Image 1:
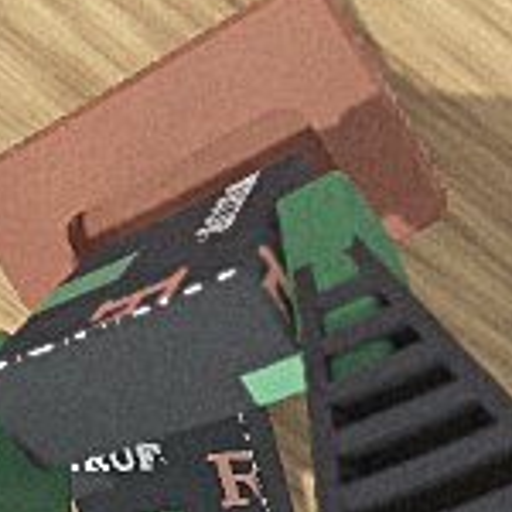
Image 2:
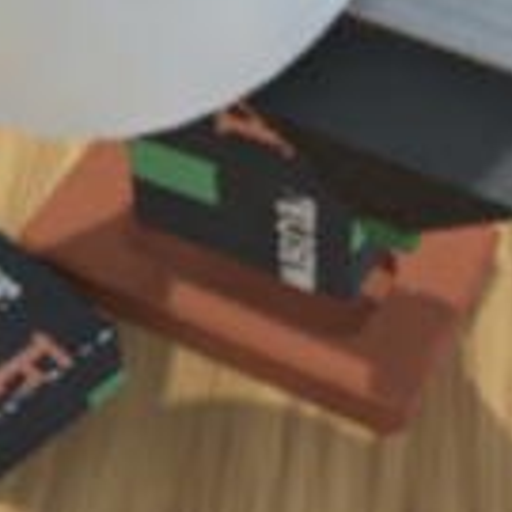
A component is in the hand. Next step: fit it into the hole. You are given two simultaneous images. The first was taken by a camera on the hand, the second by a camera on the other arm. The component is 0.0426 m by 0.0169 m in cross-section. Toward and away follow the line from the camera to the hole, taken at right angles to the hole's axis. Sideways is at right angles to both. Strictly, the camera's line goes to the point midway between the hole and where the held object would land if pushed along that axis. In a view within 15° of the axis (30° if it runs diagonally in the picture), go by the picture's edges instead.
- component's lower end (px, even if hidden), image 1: (211, 251)
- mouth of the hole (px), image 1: (203, 222)
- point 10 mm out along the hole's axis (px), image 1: (191, 245)
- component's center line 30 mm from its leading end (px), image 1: (153, 348)
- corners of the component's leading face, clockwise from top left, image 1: (86, 258), (299, 155), (349, 239), (134, 332)
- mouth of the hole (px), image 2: (257, 248)
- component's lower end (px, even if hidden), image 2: (261, 231)
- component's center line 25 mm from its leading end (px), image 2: (257, 127)
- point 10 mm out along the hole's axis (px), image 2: (259, 212)
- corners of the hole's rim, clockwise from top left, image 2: (171, 160), (407, 255), (353, 346), (108, 242)
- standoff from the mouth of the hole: 8.6 mm
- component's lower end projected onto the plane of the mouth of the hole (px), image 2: (259, 263)
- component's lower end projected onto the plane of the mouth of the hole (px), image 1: (221, 231)
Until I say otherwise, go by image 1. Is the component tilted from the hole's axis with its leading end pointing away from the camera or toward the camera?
toward
